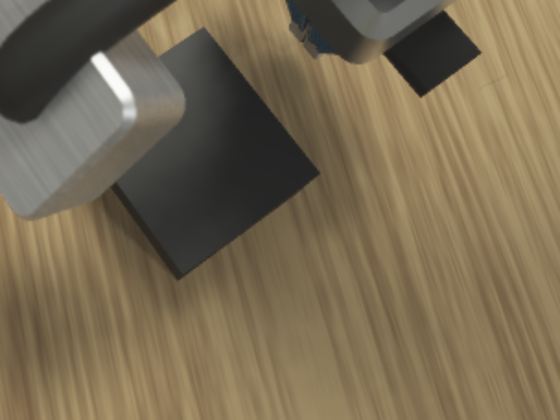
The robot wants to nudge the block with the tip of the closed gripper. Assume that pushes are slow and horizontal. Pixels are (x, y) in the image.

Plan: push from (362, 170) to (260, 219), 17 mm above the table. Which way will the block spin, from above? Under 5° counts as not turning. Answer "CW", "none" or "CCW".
CW
